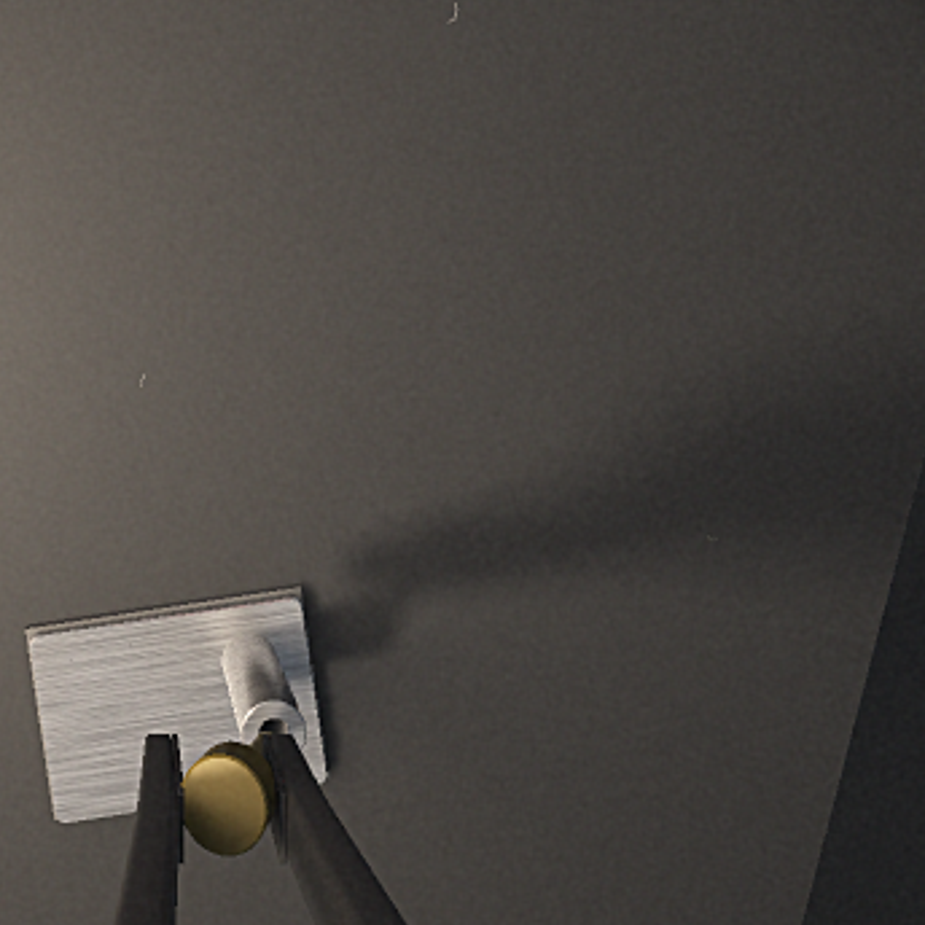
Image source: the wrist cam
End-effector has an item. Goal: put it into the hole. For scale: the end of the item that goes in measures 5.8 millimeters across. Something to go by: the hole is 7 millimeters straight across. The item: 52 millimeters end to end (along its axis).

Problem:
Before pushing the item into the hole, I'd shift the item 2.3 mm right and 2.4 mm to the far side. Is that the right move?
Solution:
Not yet. Swing the item's rear end 12° right and 21° to the far side, pivoting on its tip. Then make that move, and push it straight in.

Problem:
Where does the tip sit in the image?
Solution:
[267, 744]

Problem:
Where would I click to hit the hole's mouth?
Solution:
[274, 734]

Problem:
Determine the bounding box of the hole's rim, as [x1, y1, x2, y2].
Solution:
[259, 719, 288, 748]

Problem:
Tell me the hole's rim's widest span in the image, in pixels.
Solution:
29

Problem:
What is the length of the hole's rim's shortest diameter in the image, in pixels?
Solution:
28

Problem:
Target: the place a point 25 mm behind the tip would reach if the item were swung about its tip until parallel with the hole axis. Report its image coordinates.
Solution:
[287, 809]

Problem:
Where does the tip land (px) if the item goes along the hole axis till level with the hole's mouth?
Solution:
[262, 727]

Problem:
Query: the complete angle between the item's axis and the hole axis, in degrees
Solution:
24

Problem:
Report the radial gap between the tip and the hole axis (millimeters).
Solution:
3.3
